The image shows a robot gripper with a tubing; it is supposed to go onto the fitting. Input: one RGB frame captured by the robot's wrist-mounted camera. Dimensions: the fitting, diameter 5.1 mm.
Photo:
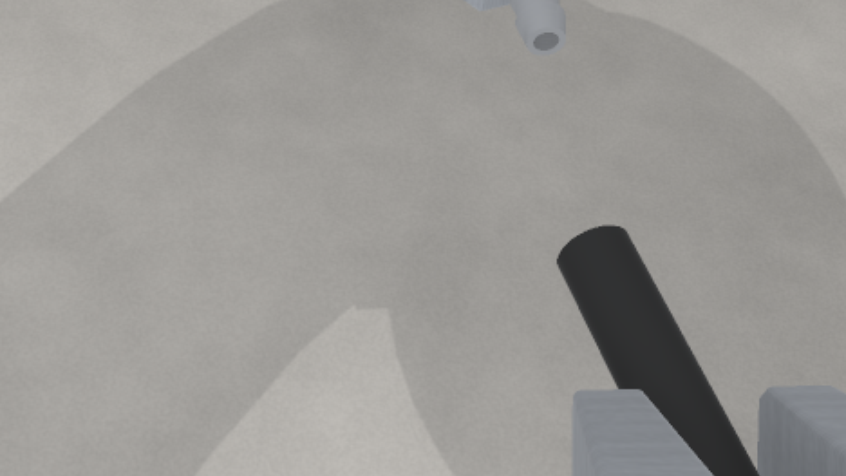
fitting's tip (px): (546, 41)
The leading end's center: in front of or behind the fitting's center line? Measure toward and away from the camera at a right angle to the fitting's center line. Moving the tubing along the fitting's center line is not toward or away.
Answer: behind
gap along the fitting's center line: 14.3 mm
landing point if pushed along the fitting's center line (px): (562, 138)
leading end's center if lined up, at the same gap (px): (576, 151)
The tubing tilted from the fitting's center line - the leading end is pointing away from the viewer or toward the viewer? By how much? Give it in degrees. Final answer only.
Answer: toward, 6.6°
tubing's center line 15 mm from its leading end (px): (659, 378)
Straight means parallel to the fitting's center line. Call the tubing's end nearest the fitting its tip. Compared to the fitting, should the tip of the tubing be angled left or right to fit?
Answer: Right.
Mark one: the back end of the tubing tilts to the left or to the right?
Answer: right
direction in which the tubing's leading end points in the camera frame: [-0.29, -0.71, 0.64]
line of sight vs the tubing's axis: 63.4°
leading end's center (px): (591, 246)
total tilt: 13.0°
